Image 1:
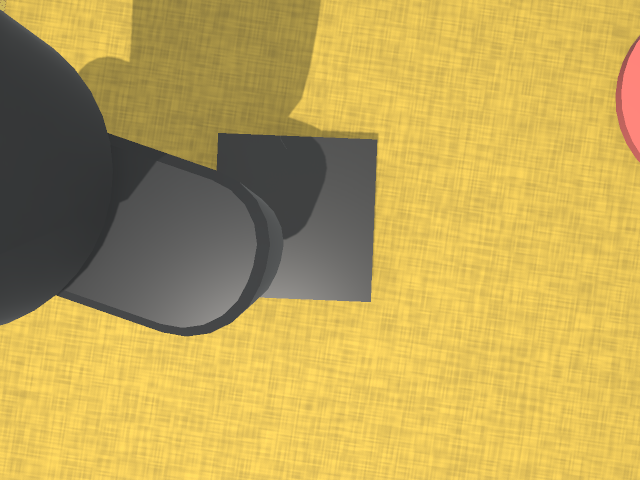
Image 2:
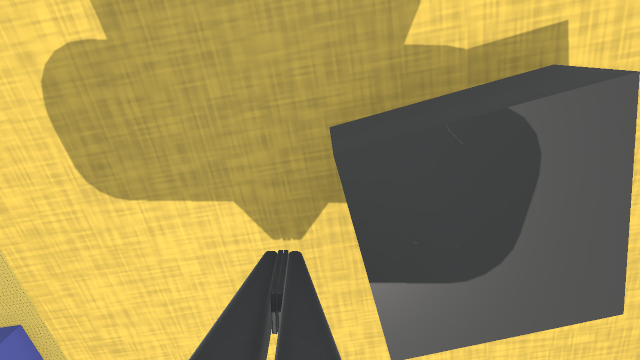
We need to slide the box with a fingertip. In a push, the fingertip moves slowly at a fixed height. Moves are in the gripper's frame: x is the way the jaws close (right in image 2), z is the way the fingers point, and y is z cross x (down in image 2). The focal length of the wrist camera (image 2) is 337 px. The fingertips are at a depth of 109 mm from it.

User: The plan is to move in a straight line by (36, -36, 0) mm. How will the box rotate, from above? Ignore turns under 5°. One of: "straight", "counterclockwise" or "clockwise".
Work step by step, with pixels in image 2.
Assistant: The push goes from (283, 268) to (408, 165).
In image 2, it goes mostly right.
The center of mass is at (470, 217). Projected to the push's height, it's at (474, 221).
The push's line passes above the center of mass.
Pushing right, above the center of mass, turns it clockwise.
Answer: clockwise
